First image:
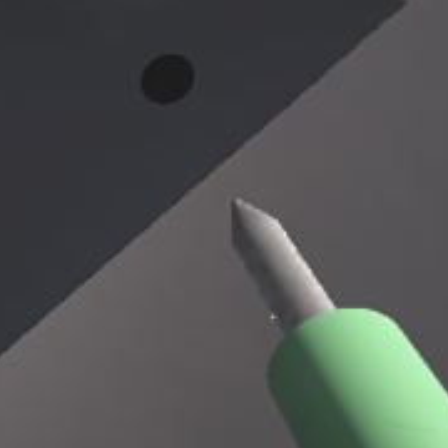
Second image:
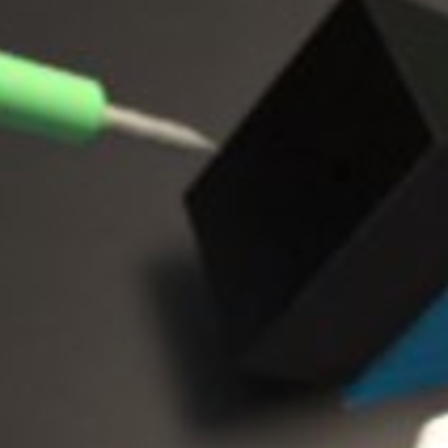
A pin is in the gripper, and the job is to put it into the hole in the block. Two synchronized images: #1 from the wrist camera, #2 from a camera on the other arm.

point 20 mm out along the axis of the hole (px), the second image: (259, 154)
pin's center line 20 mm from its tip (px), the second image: (125, 124)

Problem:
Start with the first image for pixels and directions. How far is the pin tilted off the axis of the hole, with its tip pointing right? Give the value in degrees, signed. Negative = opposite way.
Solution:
0
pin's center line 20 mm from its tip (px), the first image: (301, 309)

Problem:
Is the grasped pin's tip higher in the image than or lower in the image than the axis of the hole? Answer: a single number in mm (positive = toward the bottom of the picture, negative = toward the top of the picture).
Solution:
+1.3

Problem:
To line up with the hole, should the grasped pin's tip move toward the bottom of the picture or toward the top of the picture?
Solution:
up
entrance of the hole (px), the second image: (338, 177)
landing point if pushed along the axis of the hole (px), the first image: (165, 89)
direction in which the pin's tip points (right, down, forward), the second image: [0.76, 0.24, 0.60]
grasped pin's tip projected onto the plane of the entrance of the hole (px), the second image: (336, 183)

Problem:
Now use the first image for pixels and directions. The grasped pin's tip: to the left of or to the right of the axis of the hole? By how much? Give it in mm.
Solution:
0.0 mm
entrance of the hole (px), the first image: (167, 79)
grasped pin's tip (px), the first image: (235, 202)
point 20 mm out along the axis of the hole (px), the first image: (211, 149)
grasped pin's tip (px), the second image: (216, 149)
